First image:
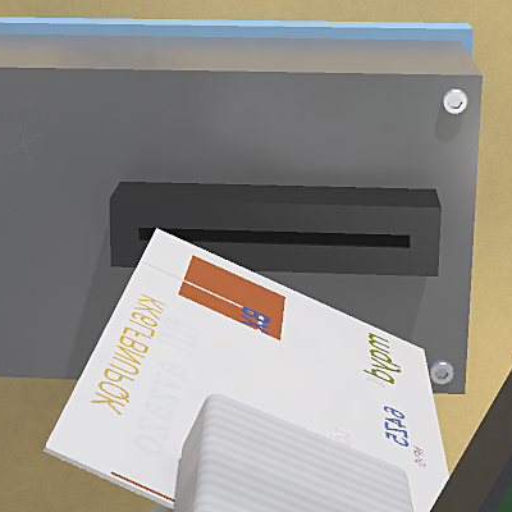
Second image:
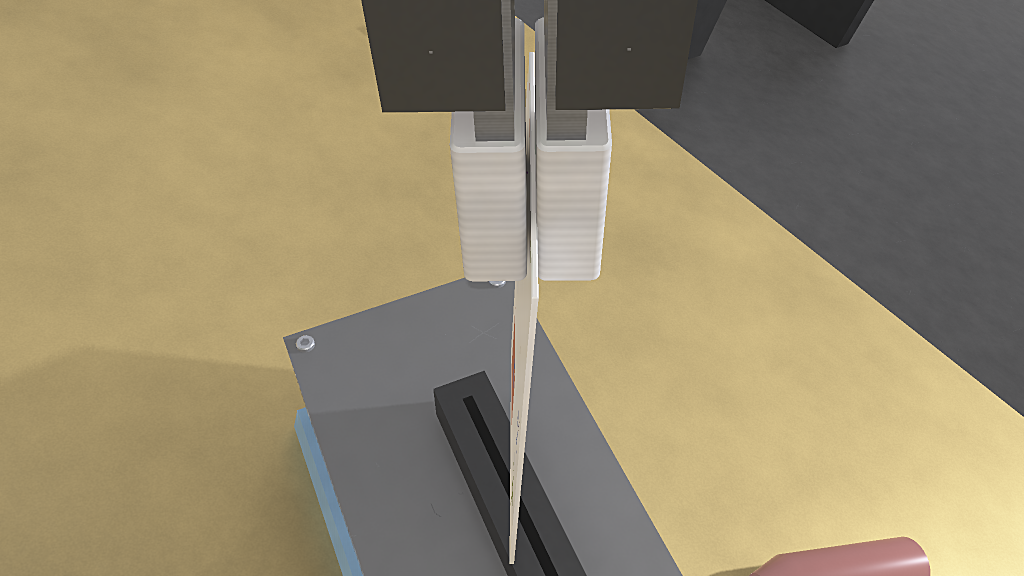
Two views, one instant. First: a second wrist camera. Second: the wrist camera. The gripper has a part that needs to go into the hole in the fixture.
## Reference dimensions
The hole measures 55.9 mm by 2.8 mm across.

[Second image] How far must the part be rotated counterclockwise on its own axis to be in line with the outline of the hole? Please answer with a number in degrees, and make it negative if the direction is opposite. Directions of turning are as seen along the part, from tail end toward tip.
24

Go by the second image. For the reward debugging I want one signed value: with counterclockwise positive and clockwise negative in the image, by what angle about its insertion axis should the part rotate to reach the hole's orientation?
24°

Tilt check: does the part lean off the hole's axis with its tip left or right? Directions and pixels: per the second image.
Left

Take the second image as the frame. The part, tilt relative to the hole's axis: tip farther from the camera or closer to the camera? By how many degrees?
Closer, 1°

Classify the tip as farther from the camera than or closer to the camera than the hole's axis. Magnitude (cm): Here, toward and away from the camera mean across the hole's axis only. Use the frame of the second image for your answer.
Closer, 0.4 cm

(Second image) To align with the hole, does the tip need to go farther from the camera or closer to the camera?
Farther
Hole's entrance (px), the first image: x=273, y=237
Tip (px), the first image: x=289, y=290
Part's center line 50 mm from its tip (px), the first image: x=277, y=408
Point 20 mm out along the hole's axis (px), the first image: x=267, y=272
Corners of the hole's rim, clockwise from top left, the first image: x=138, y=227, x=410, y=235, x=409, y=248, x=138, y=240
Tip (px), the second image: x=512, y=448
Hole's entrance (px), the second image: x=508, y=484
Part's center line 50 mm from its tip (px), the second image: x=522, y=308
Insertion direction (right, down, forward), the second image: [0.00, 0.63, 0.78]
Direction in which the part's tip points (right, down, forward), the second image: [-0.04, 0.64, 0.77]
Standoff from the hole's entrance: 2.6 cm
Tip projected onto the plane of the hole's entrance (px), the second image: x=512, y=501
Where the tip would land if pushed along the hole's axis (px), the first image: x=294, y=243

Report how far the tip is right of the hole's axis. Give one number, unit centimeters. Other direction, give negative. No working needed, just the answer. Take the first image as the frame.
0.4

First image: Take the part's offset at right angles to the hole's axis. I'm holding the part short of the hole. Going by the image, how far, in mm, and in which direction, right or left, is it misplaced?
4 mm, right

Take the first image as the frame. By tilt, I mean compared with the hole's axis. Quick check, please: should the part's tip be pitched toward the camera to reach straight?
Yes

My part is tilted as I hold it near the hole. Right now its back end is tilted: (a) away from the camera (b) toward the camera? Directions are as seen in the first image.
b
